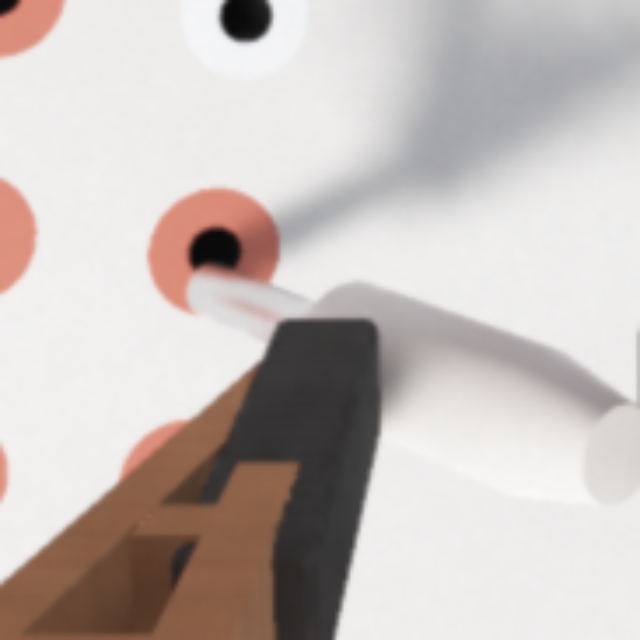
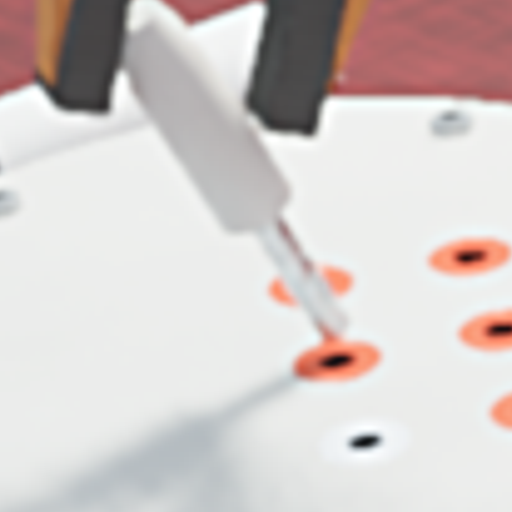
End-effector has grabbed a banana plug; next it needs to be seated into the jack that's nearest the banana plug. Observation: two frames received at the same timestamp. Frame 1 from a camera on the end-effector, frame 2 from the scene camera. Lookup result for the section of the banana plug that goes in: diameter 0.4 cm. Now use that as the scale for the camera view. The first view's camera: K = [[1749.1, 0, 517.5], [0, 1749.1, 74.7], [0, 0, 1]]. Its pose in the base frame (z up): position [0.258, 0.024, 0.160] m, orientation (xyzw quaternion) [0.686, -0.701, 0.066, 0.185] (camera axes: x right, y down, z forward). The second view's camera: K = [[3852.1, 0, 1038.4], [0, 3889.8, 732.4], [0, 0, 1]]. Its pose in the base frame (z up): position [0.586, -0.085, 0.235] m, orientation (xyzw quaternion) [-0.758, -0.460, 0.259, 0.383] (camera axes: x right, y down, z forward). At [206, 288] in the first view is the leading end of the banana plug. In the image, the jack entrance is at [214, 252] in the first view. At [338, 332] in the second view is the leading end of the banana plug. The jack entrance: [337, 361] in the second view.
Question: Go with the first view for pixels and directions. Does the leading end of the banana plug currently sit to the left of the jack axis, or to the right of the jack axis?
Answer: left
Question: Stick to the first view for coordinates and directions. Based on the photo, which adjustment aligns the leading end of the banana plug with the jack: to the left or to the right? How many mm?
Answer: 1.1 mm right
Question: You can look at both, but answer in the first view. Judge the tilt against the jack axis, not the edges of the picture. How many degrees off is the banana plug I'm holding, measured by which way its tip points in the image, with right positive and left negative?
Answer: -21°
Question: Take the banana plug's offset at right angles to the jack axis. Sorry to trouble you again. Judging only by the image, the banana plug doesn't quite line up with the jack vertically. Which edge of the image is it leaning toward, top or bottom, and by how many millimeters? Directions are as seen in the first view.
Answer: Bottom, 2.1 mm
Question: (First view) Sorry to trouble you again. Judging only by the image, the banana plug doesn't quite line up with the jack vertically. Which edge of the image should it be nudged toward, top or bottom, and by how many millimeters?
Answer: Top, 2.1 mm
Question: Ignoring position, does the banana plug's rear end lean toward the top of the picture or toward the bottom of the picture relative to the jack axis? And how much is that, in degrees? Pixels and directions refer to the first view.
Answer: 0 deg
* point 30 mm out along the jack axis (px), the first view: [309, 381]
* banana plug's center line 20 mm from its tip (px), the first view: [367, 353]
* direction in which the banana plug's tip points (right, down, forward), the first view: [-0.66, -0.12, 0.74]
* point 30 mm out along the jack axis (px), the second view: [295, 105]
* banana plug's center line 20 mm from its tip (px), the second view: [246, 192]
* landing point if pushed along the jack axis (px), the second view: [340, 350]
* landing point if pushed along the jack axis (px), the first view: [201, 280]
